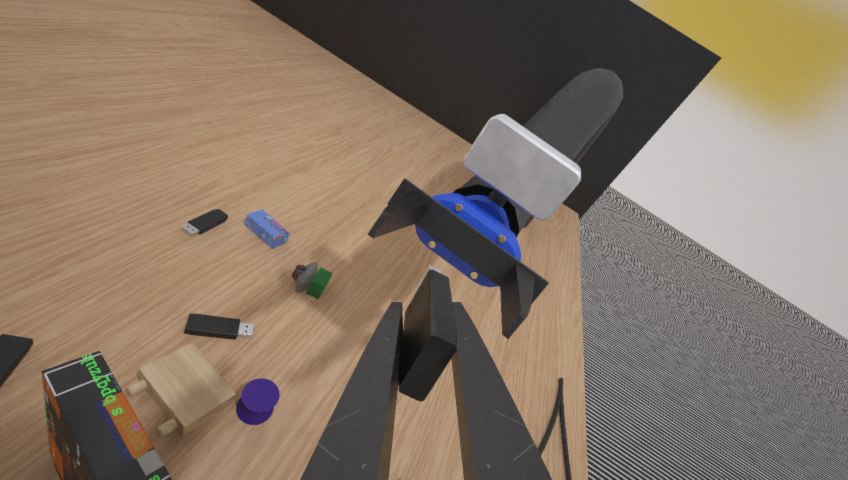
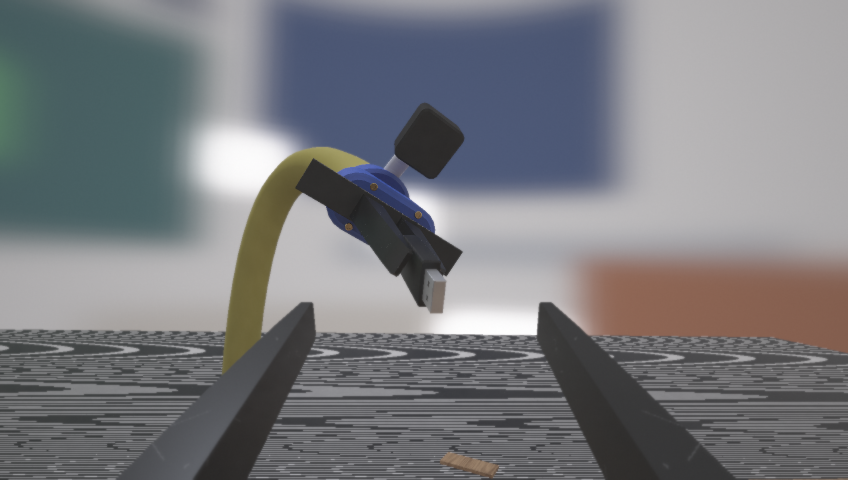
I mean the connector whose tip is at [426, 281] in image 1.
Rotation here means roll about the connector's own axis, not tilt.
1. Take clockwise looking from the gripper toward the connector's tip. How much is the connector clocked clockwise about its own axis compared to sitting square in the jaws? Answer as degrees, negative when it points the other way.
+28
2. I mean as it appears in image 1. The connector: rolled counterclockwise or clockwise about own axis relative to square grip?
clockwise
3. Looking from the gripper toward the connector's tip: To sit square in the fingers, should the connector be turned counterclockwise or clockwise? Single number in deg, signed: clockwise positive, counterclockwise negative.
-28
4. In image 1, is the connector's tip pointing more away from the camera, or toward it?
away
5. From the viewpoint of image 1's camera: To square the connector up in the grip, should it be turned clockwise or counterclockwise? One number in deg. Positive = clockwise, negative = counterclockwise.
-28
